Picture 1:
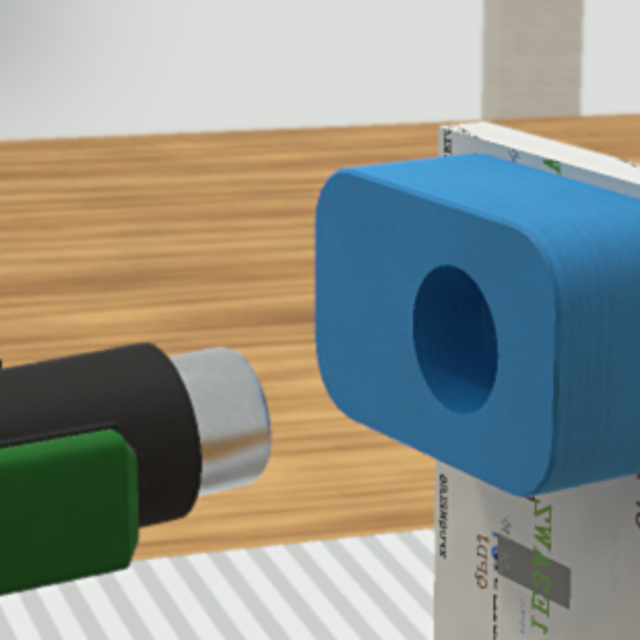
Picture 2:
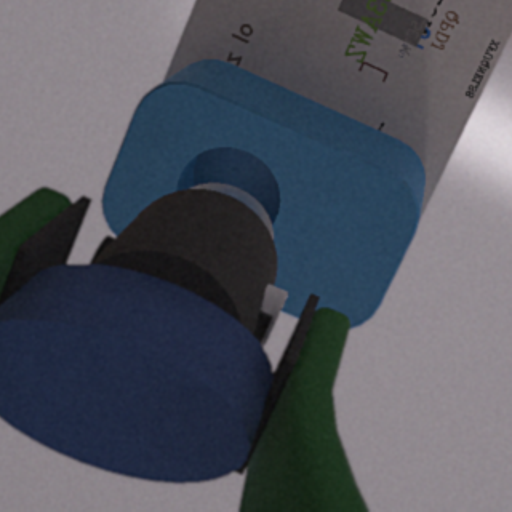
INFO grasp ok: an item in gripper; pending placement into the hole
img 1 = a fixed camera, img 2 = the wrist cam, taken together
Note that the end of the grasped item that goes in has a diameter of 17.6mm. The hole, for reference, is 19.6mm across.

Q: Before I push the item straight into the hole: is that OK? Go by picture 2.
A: Not yet. Swing the item's tail end 2 deg left, pivoting on its tip. Shift the item 6.2 mm left and 4.0 mm down in the image. Then slide it straight in.
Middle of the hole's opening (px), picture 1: (454, 340)
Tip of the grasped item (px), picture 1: (238, 414)
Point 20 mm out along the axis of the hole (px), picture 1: (322, 362)
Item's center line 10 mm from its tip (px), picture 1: (166, 429)
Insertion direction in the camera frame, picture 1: [0.81, -0.17, 0.56]
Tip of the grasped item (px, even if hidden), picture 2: (218, 235)
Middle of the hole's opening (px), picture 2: (228, 197)
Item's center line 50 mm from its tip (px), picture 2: (107, 402)
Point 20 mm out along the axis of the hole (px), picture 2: (198, 236)
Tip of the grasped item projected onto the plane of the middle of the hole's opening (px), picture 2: (260, 176)
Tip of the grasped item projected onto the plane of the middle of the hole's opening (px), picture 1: (436, 379)
